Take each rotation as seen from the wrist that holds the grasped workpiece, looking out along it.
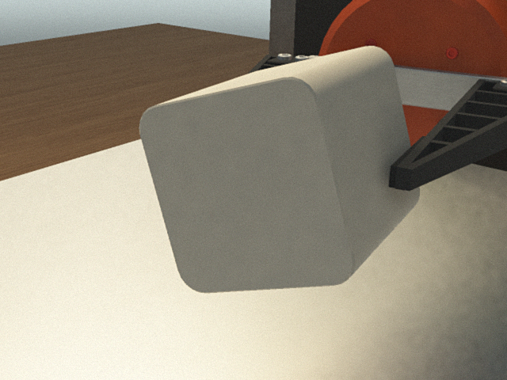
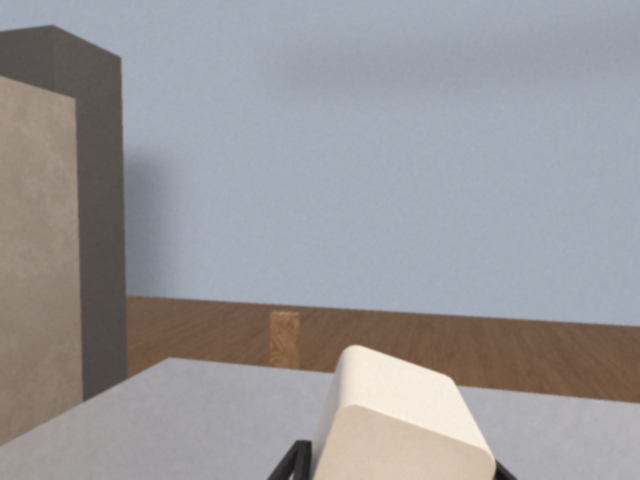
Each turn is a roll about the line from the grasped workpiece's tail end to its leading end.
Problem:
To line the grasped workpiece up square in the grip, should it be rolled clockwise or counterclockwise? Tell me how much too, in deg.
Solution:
counterclockwise, 18.0°
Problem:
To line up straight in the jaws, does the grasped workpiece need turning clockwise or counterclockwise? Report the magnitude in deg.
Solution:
counterclockwise, 18.0°
